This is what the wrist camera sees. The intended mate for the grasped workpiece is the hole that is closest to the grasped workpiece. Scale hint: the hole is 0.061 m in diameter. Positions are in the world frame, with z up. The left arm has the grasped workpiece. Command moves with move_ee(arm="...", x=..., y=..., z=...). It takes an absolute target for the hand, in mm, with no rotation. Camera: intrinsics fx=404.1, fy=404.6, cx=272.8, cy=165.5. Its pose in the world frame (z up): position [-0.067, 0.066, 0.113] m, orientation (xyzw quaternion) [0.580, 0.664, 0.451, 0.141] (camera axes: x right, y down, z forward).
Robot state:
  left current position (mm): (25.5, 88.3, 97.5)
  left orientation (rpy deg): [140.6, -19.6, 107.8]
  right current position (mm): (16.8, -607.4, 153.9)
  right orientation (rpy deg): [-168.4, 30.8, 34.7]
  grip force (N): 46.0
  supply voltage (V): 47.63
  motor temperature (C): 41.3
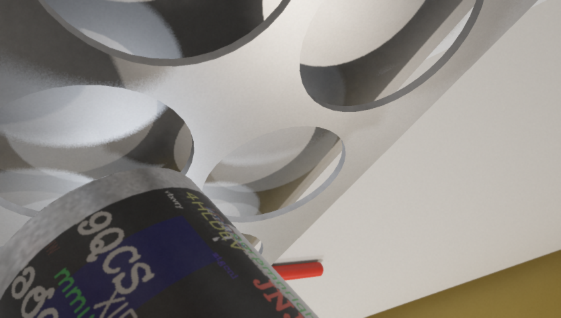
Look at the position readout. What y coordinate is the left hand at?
88.3 mm
